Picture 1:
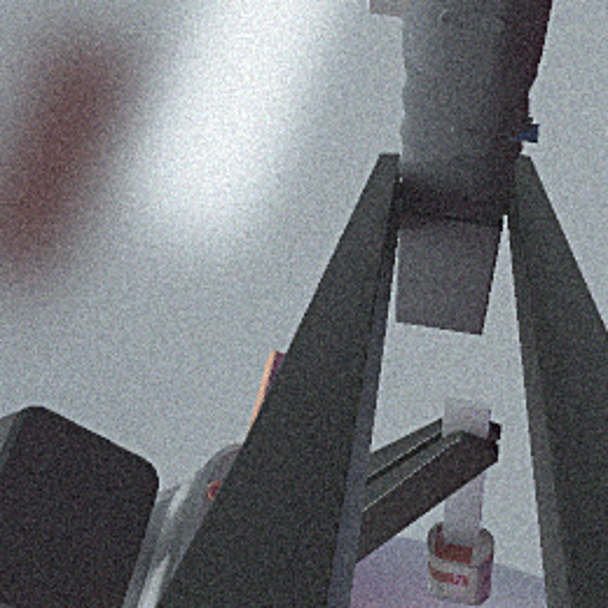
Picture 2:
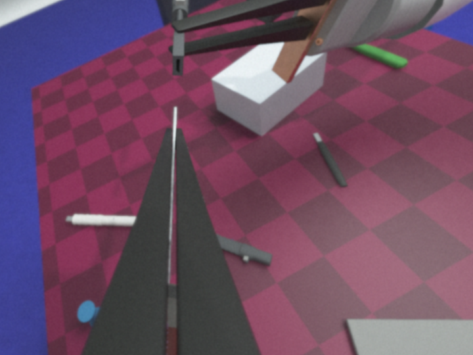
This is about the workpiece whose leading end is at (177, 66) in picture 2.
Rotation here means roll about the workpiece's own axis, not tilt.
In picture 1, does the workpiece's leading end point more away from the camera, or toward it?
Away
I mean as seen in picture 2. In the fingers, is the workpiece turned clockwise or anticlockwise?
Anticlockwise
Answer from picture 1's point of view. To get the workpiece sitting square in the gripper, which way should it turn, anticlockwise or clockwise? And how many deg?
7 deg anticlockwise
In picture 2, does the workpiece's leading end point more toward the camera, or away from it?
Toward
